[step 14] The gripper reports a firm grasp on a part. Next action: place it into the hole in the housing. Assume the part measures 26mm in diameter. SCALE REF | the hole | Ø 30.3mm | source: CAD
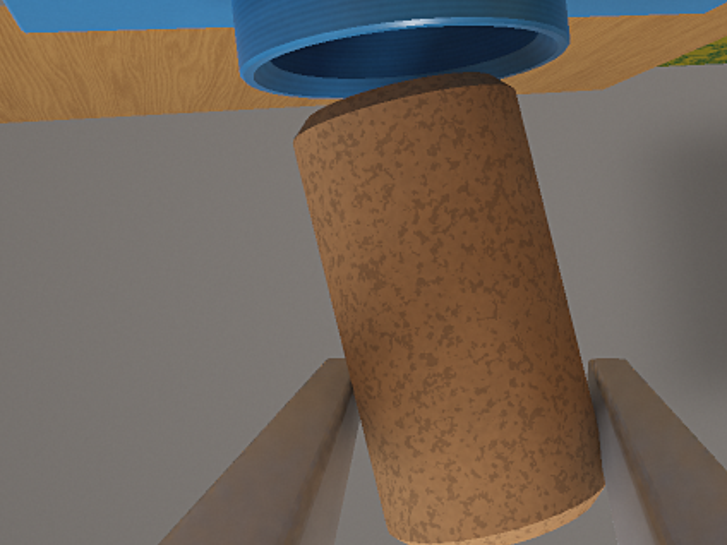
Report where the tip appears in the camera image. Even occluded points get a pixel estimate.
(401, 102)
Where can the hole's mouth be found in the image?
(407, 66)
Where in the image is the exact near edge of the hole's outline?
(404, 34)
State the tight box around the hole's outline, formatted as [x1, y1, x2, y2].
[272, 31, 540, 93]
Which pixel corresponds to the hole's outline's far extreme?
(409, 90)
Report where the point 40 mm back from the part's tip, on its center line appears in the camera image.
(484, 442)
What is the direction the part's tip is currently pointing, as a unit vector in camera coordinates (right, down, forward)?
[-0.24, -0.97, 0.00]
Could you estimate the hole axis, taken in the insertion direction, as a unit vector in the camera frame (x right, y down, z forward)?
[-0.12, -0.99, -0.01]
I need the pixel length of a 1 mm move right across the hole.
8.8
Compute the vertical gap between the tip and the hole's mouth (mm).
3.8 mm
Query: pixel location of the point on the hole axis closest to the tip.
(411, 99)
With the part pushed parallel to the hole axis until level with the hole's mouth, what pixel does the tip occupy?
(397, 69)
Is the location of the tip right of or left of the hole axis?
Left
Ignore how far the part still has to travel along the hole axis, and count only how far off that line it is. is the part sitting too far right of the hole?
no
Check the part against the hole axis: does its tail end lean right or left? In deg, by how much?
Right, 7°
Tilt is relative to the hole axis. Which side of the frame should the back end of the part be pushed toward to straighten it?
Left
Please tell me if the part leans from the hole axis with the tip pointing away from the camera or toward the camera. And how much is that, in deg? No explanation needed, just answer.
Away, 1°
